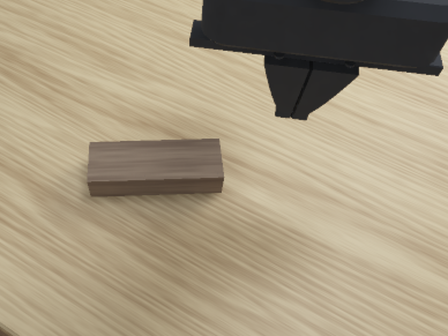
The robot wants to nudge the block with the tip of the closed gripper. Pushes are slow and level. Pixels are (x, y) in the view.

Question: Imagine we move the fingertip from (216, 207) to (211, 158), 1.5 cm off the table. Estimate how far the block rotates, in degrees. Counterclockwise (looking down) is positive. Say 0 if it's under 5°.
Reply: 25
